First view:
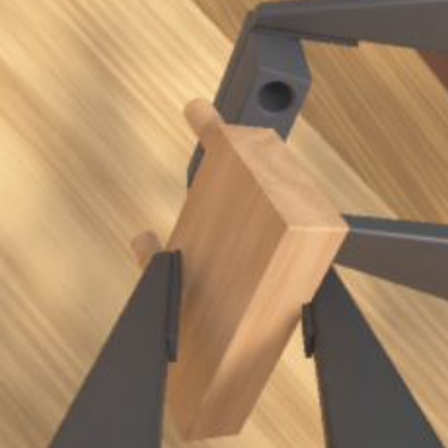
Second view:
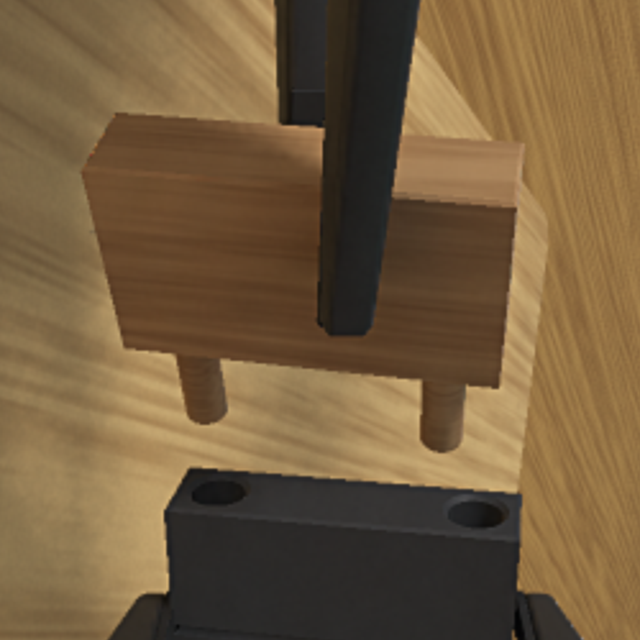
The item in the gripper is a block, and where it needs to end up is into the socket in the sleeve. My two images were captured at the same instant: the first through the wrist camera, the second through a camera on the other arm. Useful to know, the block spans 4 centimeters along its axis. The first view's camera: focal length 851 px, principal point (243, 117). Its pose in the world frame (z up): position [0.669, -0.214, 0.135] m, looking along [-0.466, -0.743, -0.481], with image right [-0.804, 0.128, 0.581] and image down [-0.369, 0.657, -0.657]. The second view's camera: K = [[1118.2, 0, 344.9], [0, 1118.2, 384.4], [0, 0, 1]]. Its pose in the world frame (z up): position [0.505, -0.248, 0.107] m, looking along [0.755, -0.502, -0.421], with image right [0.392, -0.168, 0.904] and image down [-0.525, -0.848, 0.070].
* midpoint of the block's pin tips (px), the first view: (168, 176)
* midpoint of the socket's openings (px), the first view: (247, 166)
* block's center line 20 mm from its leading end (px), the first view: (210, 251)
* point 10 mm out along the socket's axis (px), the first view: (251, 198)
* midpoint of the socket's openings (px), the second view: (345, 499)
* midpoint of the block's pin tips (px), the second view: (322, 426)
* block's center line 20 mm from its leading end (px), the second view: (313, 304)
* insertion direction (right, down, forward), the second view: [0.00, 0.91, 0.42]
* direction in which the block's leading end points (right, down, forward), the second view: [0.03, 0.69, 0.72]
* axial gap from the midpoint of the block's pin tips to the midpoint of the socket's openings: 2 mm
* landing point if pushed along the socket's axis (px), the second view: (322, 442)
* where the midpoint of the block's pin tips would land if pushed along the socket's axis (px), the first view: (168, 169)
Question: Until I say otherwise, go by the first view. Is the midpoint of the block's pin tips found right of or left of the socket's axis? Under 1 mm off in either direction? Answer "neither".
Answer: left
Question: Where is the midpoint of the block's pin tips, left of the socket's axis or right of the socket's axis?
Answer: left
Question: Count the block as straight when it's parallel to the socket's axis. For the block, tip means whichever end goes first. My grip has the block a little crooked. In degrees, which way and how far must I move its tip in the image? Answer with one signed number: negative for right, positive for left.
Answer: -20°
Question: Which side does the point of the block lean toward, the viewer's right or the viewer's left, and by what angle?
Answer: The viewer's left, 20°
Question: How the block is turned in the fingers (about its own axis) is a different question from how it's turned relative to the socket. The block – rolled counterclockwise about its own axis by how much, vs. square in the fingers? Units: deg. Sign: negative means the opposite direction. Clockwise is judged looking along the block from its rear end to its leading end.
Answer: -24
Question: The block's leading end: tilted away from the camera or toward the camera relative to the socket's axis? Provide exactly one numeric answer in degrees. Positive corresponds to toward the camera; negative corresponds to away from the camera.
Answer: 7
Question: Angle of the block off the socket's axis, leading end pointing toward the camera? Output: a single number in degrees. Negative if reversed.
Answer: 7
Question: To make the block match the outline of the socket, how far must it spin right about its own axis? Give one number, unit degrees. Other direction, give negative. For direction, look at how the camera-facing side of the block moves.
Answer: -2
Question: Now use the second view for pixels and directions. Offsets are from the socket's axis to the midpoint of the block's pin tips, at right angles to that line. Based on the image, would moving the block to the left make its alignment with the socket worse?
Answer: Yes
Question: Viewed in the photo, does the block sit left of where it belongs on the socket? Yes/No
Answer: Yes
